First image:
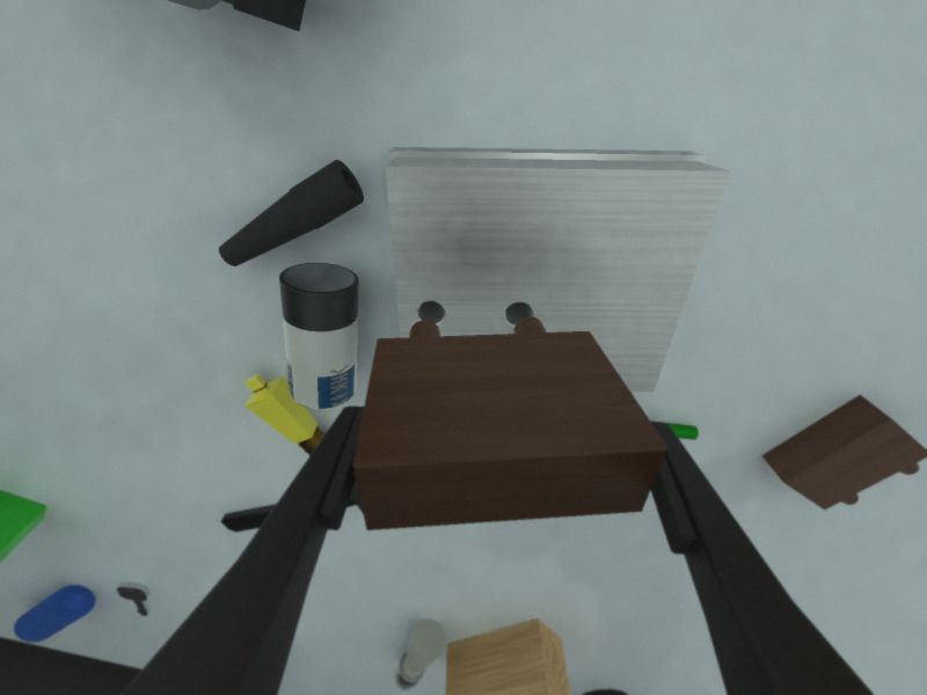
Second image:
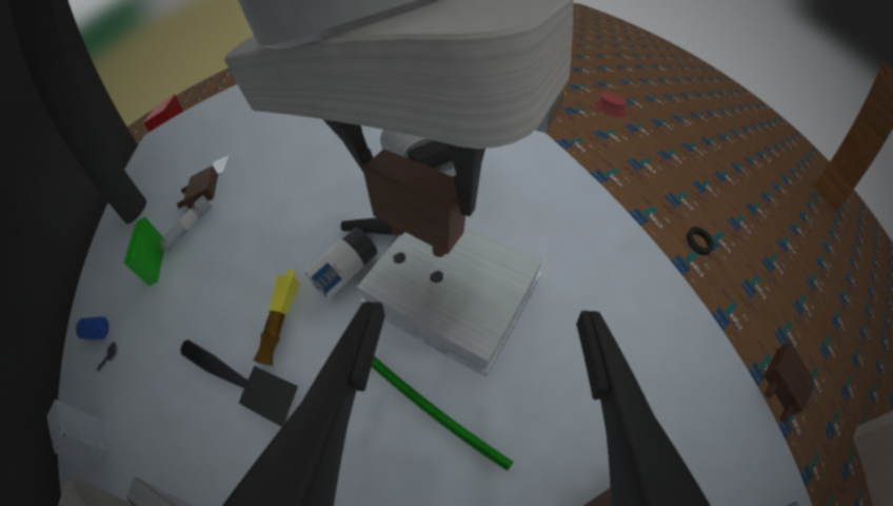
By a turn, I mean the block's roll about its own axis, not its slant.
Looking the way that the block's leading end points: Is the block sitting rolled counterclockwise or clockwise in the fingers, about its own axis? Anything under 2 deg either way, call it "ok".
ok

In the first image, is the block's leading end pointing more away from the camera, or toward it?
Away
